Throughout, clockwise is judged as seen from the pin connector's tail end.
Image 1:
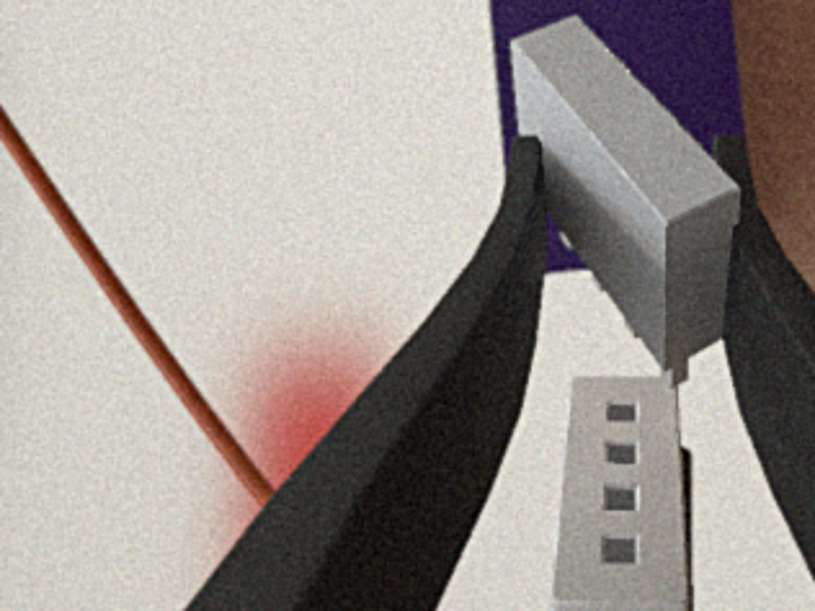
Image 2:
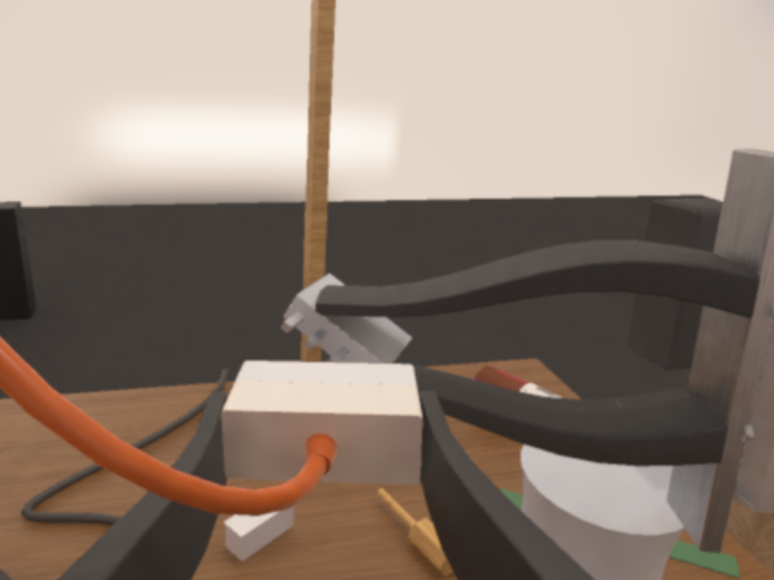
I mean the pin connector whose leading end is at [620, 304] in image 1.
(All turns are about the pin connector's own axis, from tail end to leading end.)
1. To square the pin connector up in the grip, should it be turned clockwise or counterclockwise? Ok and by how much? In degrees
clockwise, 32 deg

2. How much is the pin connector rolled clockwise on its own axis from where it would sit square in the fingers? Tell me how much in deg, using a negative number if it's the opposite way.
-32
